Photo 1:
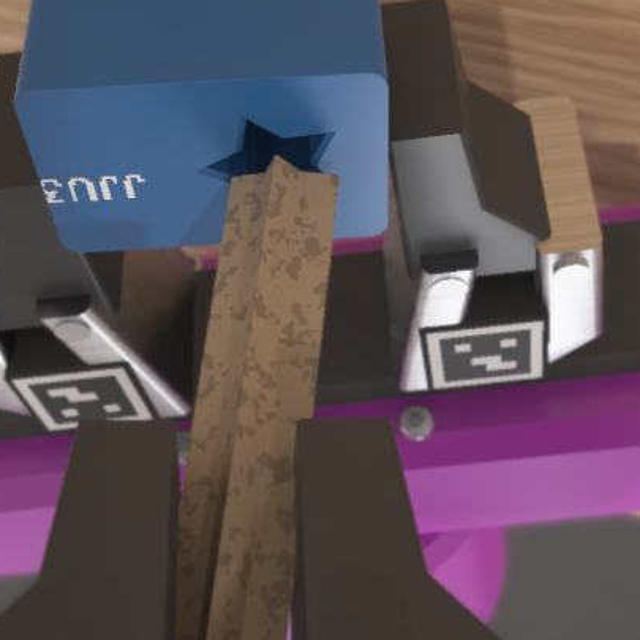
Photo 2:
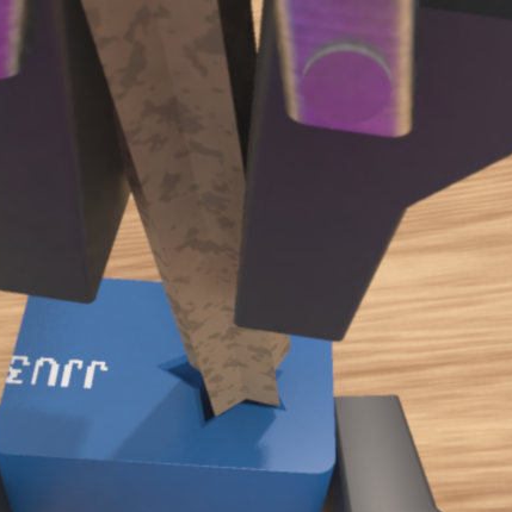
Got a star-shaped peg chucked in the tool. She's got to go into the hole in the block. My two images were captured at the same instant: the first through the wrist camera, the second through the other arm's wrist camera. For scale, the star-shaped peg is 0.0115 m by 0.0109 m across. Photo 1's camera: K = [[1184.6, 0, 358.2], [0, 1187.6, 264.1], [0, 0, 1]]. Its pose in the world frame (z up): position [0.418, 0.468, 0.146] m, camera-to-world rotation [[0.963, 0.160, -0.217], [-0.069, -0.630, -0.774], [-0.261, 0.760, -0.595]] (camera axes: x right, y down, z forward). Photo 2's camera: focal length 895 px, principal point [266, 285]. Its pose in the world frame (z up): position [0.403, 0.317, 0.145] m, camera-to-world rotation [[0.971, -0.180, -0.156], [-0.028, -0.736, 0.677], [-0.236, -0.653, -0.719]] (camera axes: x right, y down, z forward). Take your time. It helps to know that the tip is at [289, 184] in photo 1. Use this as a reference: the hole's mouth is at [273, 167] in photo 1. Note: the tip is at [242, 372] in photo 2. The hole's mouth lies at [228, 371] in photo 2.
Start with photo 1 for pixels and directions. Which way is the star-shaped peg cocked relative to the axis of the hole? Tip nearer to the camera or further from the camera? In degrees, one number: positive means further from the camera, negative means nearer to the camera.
-11.2
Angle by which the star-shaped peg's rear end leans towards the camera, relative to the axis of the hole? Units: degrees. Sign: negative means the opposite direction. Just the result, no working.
-11.2
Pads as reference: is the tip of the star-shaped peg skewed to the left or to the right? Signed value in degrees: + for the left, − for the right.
-7.5
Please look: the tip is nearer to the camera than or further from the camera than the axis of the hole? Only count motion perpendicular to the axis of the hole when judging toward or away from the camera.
Further
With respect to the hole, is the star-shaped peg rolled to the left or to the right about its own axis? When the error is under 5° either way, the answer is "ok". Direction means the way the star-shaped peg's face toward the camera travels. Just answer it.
Right
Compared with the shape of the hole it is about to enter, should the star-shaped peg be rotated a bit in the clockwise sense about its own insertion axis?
No
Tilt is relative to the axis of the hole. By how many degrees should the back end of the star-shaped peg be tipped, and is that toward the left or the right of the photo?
8.0°, toward the right.
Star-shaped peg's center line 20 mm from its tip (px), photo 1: [265, 361]
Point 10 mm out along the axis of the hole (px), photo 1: [274, 242]
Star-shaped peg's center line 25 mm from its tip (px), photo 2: [215, 252]
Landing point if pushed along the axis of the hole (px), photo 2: [241, 379]
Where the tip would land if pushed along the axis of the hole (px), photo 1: [289, 173]
